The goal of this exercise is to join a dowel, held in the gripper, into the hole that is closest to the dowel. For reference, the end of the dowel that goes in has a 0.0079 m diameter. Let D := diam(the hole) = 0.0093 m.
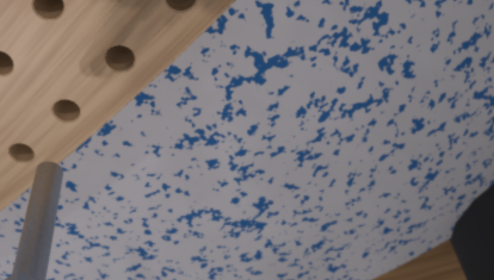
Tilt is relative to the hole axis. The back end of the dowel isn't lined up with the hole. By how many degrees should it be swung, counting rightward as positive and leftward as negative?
-3°

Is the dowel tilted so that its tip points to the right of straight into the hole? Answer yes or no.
no

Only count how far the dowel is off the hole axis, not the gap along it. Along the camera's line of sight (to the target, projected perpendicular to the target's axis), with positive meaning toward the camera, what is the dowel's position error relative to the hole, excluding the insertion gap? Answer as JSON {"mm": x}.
{"mm": 1}

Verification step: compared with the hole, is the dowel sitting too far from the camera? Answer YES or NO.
NO

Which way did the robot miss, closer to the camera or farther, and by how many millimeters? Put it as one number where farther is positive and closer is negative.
-1 mm
